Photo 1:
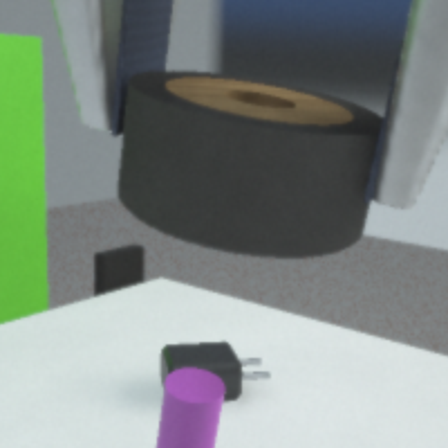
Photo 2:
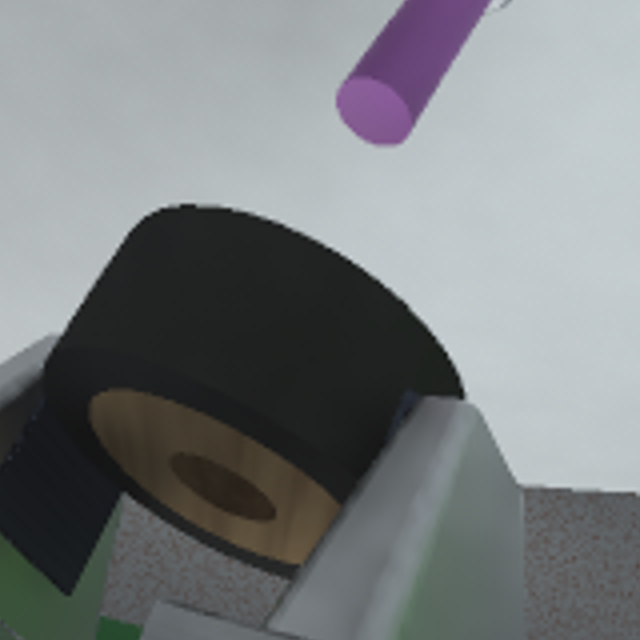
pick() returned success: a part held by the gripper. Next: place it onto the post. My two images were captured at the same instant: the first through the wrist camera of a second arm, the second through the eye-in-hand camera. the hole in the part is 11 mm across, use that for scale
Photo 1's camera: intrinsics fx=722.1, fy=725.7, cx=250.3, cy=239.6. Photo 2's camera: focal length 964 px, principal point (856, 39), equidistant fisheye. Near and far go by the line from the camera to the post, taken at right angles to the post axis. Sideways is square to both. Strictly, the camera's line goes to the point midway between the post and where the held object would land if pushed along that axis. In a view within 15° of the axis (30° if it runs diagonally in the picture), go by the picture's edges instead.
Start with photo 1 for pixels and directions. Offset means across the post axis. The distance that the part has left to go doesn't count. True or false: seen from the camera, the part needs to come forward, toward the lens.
True
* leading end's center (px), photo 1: (240, 209)
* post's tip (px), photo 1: (195, 385)
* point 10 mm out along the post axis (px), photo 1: (203, 331)
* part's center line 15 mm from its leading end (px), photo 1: (257, 115)
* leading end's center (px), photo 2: (289, 343)
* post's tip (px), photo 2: (373, 112)
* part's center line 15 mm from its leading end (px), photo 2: (231, 466)
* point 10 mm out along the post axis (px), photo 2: (337, 167)
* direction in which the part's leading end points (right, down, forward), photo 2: [0.01, -0.55, 0.83]
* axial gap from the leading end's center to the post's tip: 28.6 mm
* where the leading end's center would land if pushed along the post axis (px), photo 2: (389, 163)
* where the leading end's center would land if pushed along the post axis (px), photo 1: (214, 364)
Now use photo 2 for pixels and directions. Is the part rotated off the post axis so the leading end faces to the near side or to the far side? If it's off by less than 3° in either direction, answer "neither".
neither
